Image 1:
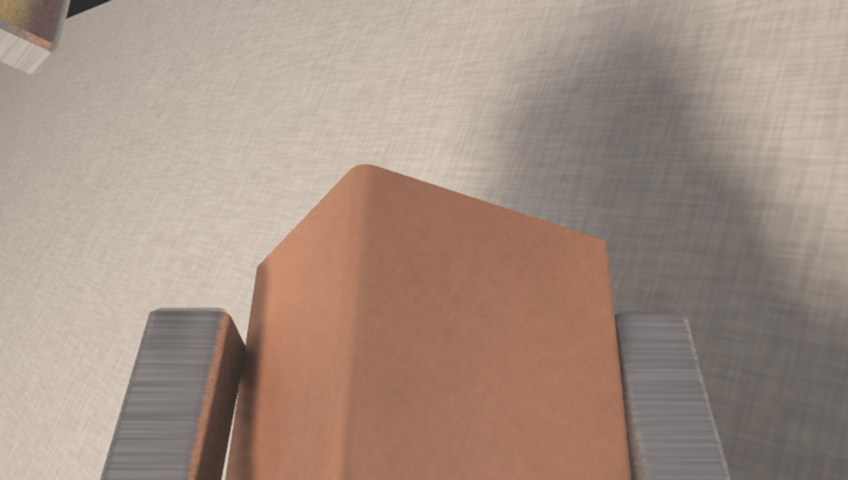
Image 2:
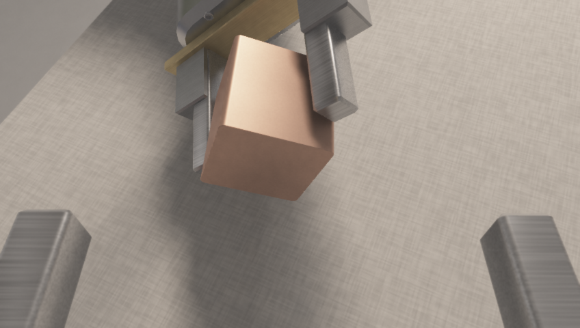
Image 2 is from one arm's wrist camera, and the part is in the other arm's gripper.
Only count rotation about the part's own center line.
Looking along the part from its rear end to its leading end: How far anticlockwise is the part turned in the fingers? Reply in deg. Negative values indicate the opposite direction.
-30.2
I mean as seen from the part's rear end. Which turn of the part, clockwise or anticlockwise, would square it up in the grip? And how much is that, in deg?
Anticlockwise, 30.2°
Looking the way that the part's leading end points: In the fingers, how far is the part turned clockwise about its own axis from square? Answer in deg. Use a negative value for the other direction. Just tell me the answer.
30.2
